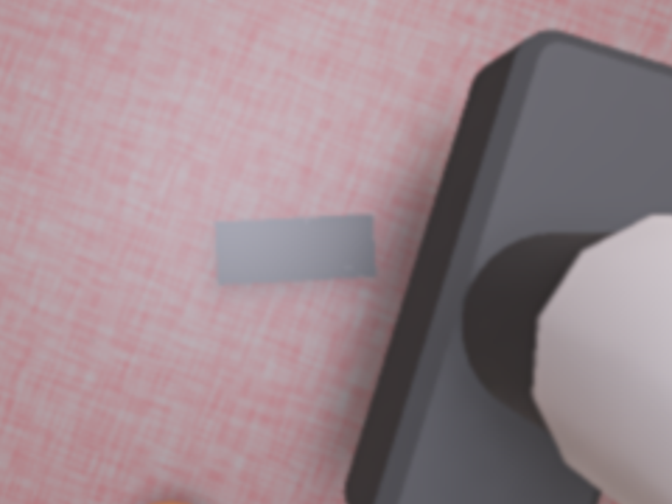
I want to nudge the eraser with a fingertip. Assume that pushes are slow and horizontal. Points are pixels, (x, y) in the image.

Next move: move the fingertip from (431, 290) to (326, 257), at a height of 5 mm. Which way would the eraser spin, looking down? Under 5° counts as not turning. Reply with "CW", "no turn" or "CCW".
no turn
